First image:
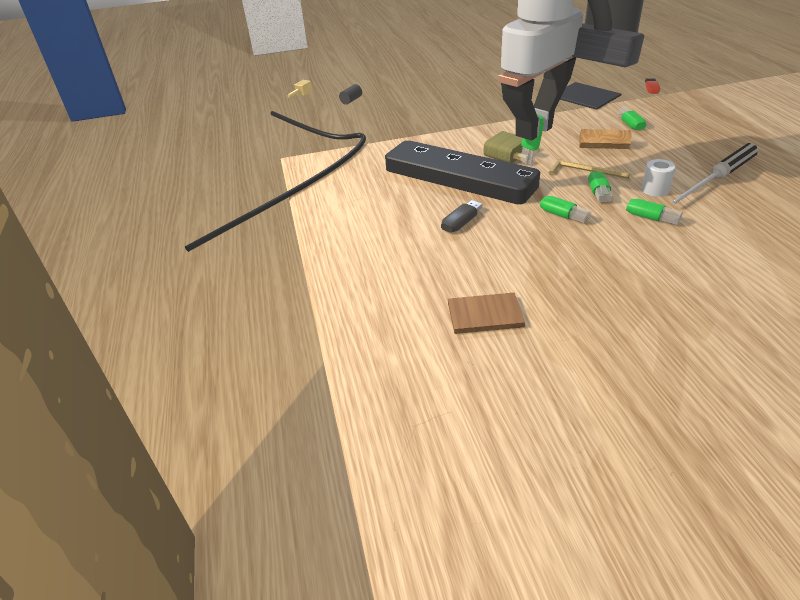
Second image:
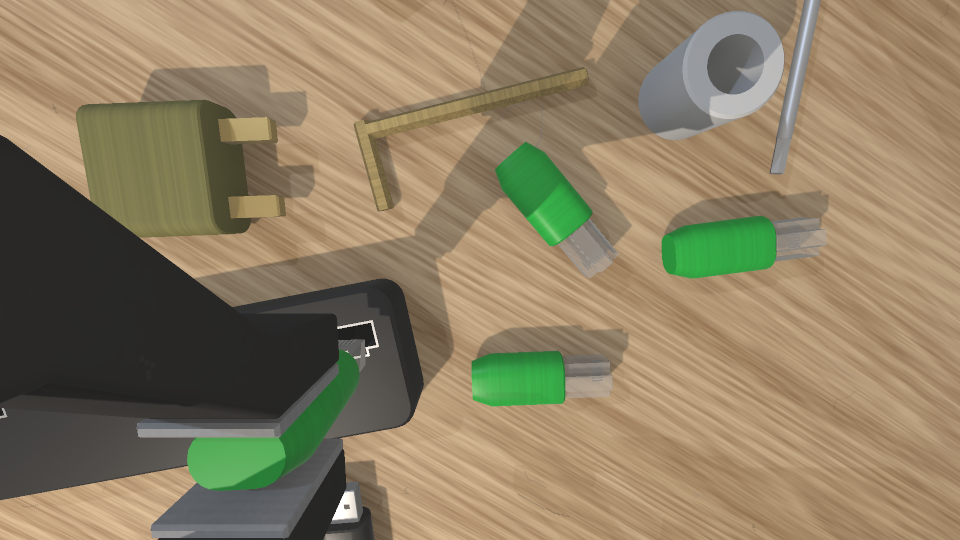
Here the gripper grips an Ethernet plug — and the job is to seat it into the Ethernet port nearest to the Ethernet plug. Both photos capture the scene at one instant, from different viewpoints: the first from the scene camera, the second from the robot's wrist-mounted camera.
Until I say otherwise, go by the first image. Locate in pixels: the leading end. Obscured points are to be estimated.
(527, 161)
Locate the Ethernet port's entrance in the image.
(524, 172)
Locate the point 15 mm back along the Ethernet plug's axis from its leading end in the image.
(530, 146)
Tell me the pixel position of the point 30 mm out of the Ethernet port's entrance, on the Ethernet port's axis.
(527, 143)
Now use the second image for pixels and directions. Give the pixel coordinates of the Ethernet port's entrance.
(353, 337)
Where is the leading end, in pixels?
(342, 352)
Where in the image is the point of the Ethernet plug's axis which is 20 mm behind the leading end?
(311, 384)
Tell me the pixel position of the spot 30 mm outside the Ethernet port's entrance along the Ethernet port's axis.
(300, 387)
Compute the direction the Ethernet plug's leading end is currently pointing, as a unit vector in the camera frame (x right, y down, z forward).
[-0.08, -0.07, 0.99]
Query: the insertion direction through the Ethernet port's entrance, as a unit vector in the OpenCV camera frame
[0.00, -0.13, 0.99]
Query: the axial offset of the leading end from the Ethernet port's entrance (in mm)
12.1
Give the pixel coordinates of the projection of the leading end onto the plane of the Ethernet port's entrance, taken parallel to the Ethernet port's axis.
(359, 336)
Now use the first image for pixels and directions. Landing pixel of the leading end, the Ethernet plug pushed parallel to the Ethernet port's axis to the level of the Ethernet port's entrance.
(526, 173)
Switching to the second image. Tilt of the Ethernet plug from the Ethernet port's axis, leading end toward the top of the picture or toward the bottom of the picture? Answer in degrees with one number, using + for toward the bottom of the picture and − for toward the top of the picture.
4
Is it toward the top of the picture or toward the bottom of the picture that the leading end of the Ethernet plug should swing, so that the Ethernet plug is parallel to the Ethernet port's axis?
up
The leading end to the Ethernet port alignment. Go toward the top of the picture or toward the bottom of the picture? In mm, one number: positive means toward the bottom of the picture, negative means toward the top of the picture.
0.4
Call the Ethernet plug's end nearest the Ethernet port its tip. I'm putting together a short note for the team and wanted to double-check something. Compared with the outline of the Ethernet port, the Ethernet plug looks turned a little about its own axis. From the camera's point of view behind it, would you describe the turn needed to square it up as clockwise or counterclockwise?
Counterclockwise
